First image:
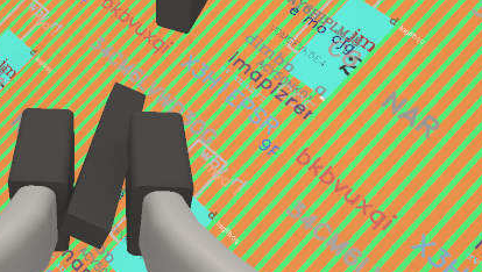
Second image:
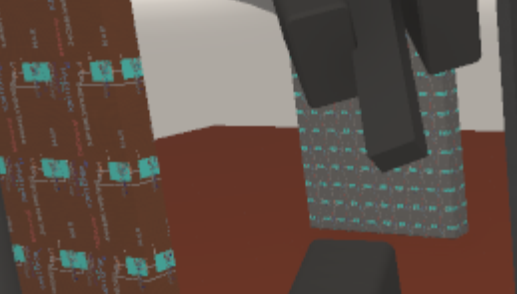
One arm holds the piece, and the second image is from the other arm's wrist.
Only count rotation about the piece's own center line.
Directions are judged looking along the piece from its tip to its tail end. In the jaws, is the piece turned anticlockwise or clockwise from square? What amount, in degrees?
19° anticlockwise
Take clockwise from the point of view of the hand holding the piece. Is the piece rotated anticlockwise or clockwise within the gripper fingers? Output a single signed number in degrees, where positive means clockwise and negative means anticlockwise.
19
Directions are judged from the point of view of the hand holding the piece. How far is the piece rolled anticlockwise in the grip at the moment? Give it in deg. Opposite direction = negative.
-19
